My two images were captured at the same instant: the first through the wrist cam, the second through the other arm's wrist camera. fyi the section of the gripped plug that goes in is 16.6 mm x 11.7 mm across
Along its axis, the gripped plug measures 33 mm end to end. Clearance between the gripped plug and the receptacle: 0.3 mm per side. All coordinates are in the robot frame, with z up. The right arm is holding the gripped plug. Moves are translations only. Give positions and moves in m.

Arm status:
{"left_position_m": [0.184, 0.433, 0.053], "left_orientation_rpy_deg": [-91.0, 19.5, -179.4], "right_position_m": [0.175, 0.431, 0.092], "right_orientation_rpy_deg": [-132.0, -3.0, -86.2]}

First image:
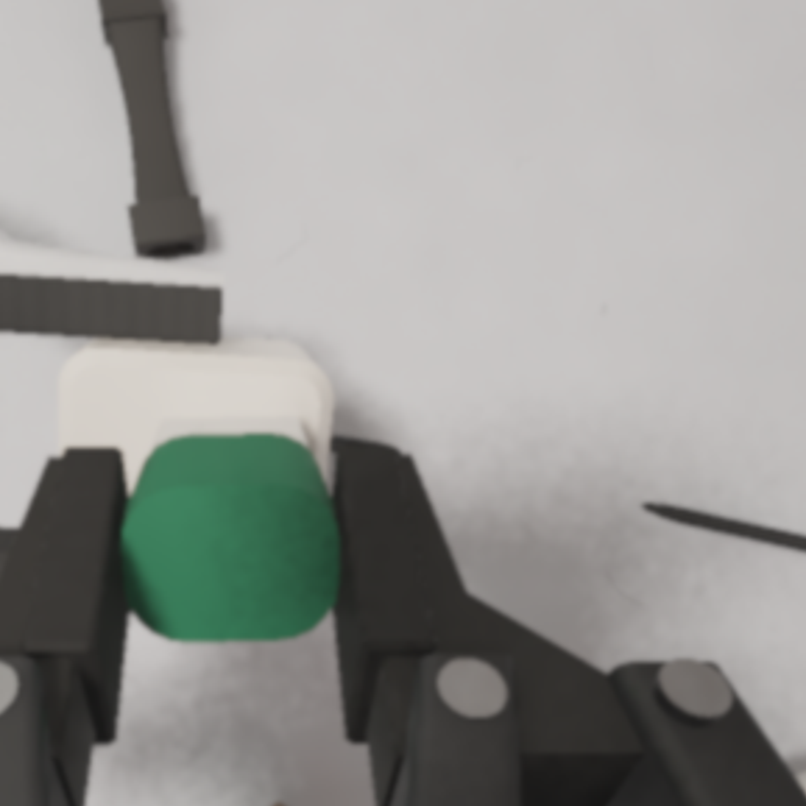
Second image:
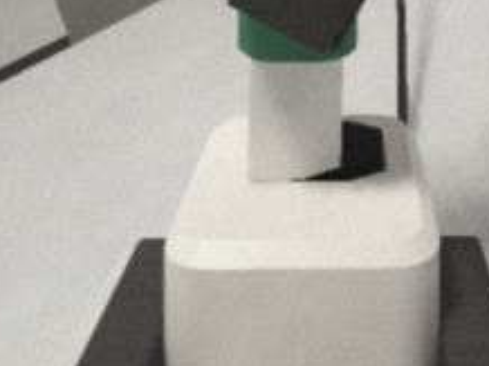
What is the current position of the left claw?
[0.184, 0.433, 0.053]
